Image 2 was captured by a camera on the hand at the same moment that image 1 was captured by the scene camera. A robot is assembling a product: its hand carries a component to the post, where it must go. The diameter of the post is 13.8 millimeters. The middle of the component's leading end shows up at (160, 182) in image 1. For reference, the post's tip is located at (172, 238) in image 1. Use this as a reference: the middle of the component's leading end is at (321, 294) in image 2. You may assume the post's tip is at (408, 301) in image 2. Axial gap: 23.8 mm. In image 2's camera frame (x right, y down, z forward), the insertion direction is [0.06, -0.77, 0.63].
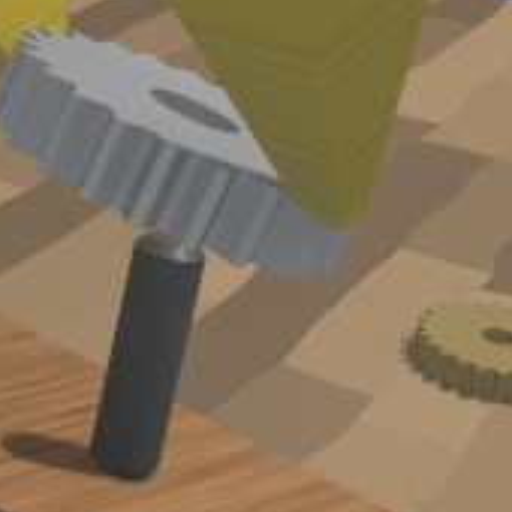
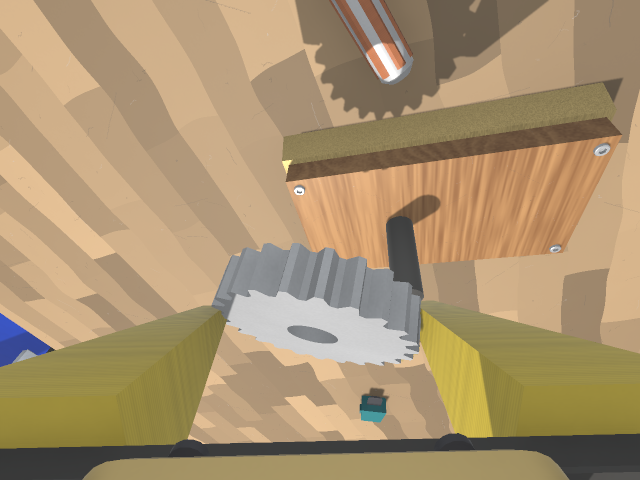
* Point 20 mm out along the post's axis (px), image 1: (195, 137)
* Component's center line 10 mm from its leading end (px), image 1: (187, 125)
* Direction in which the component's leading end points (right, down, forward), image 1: [-0.38, 0.89, 0.24]
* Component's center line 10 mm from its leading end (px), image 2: (314, 326)
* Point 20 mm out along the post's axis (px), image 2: (413, 344)
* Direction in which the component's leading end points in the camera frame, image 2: [0.21, -0.84, 0.50]
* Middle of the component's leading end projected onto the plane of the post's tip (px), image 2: (325, 236)
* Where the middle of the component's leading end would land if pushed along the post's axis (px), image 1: (129, 325)
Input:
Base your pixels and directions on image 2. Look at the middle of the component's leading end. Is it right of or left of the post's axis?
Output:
Left
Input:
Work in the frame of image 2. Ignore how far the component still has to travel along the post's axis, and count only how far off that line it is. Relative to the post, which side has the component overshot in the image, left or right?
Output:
Left
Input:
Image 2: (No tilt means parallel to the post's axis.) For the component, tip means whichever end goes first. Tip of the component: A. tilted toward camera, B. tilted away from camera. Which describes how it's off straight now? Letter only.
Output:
A
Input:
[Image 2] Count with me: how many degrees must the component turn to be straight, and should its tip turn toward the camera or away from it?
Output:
8 degrees, away from the camera.
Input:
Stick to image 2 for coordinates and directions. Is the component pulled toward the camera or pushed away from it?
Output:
pulled
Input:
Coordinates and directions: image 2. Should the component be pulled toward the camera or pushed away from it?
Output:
pushed
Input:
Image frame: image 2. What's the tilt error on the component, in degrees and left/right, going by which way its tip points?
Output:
10° right
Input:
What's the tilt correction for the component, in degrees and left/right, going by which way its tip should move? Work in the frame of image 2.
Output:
10° left
